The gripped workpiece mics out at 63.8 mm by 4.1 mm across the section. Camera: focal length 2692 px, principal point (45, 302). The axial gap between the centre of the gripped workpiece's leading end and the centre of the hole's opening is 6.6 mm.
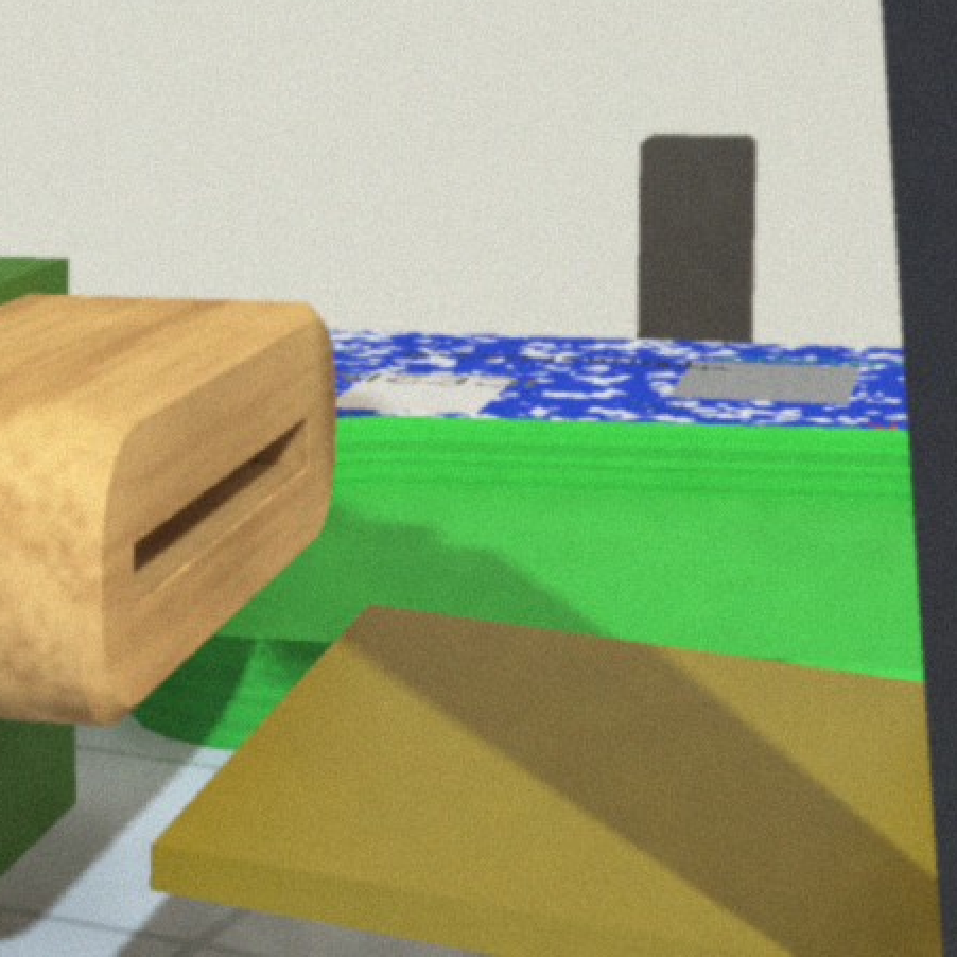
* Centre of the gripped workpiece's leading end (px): (270, 730)
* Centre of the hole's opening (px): (232, 501)
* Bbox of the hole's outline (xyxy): [134, 417, 308, 607]
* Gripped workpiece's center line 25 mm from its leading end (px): (540, 774)
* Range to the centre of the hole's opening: 25.9 cm
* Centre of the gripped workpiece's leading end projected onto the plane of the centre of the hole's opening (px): (201, 724)
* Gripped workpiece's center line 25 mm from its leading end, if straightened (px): (544, 752)
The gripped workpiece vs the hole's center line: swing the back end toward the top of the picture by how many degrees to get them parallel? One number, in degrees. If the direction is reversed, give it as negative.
4
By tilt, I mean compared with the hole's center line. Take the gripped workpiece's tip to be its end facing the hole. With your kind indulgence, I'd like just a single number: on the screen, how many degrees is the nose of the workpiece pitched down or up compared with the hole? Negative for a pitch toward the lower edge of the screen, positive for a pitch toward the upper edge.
+4°
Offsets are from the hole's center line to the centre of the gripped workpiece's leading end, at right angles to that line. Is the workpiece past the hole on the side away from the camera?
No
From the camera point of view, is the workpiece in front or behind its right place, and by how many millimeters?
In front, 6.7 mm
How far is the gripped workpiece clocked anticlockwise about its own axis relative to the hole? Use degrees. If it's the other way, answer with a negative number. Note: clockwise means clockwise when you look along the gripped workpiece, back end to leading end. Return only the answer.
5
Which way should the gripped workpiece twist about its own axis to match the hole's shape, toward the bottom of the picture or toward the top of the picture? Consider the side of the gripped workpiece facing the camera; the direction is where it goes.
Up
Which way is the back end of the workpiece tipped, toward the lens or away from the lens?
Toward the lens
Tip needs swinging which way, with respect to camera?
Toward the camera.
